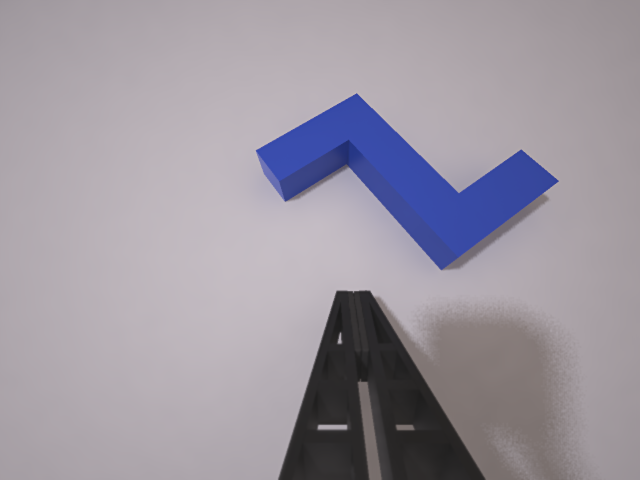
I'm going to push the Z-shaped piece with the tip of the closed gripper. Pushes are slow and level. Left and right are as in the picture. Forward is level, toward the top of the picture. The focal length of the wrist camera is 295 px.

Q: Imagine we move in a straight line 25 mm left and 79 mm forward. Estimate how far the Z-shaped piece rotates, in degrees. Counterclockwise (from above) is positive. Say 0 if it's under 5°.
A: -17

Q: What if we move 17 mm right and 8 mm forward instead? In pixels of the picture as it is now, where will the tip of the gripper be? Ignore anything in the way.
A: [393, 286]

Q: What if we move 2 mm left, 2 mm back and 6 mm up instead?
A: [348, 307]
